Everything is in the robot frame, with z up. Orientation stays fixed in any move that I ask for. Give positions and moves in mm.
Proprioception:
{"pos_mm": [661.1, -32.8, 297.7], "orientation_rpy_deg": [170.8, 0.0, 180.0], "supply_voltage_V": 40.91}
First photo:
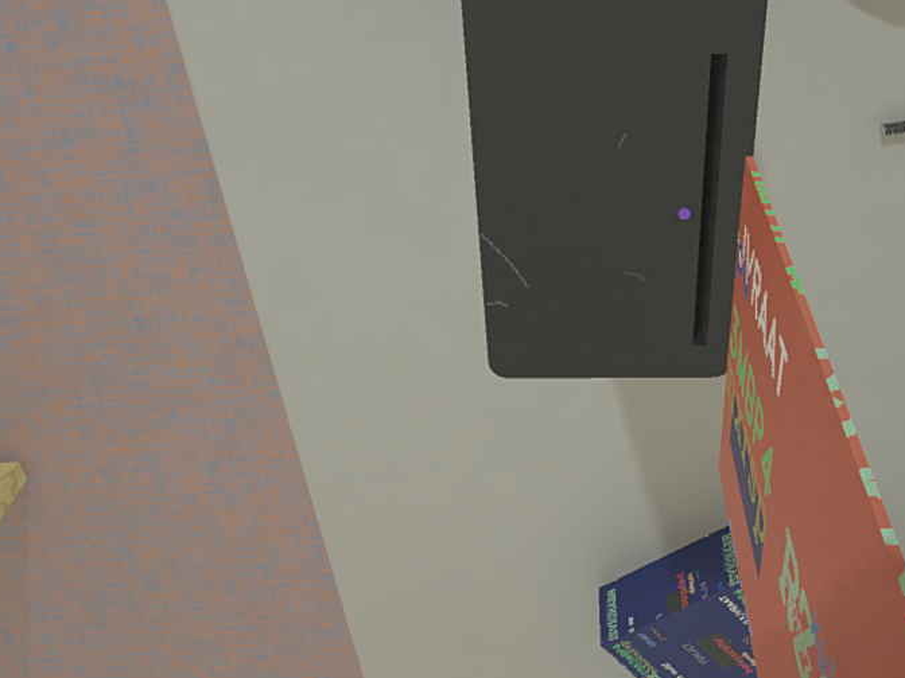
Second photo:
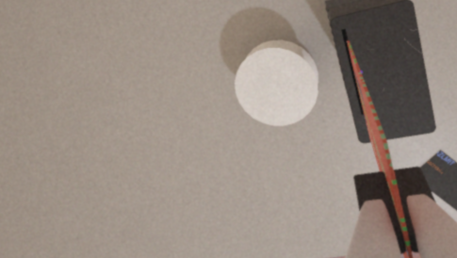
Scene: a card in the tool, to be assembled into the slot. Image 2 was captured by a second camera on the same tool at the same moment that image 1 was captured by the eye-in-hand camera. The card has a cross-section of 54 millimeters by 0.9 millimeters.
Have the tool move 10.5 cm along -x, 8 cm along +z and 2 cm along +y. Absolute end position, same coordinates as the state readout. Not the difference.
[556.1, -12.8, 377.7]
